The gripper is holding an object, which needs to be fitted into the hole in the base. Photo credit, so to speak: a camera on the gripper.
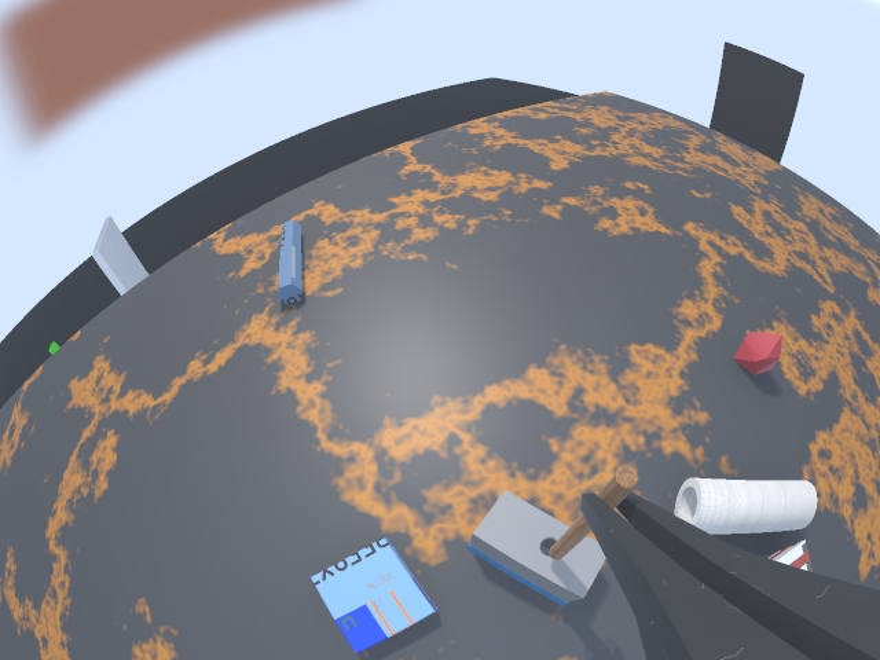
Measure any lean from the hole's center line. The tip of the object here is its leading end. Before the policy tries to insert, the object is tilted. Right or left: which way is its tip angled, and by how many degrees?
Left, 2 degrees

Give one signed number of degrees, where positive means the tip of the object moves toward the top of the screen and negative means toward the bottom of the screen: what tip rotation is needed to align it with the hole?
5

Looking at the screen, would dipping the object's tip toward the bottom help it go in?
No

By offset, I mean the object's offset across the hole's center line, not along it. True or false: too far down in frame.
True

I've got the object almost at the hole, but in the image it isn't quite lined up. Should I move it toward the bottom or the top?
top

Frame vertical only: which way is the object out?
Toward the bottom
